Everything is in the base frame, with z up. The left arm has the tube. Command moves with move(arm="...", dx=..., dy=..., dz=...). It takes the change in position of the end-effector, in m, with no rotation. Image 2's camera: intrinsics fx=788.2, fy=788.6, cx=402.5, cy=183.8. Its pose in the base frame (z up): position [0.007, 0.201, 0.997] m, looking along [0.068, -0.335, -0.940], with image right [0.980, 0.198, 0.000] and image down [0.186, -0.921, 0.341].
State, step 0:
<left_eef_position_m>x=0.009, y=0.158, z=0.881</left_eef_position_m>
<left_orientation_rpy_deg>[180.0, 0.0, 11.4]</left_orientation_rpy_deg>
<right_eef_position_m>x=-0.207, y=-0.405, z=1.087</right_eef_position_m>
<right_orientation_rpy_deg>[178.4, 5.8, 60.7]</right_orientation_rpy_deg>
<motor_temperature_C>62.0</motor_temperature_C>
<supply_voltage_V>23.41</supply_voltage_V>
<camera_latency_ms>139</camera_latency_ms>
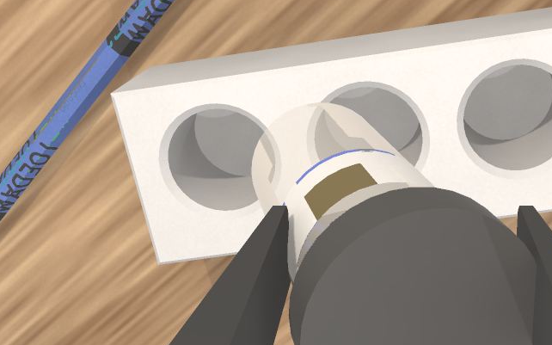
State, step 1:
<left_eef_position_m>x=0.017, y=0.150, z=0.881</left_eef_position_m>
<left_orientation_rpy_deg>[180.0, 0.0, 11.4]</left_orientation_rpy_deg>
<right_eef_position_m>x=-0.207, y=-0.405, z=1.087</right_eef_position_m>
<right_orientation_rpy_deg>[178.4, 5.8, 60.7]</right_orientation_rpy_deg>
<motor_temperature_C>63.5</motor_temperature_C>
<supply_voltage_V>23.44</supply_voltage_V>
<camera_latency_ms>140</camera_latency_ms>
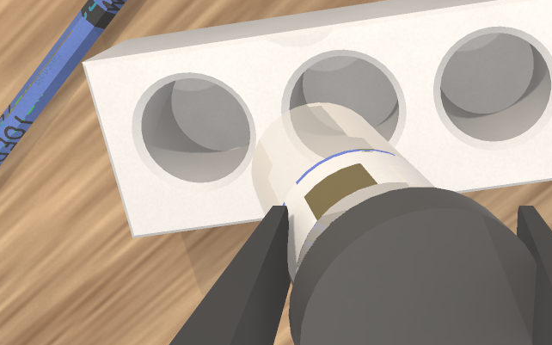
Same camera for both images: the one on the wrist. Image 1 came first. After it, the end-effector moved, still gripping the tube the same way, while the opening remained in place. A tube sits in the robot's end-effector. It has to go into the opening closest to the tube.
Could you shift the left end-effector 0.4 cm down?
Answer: move(arm="left", dx=0.000, dy=0.000, dz=-0.004)
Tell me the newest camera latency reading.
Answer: 140 ms
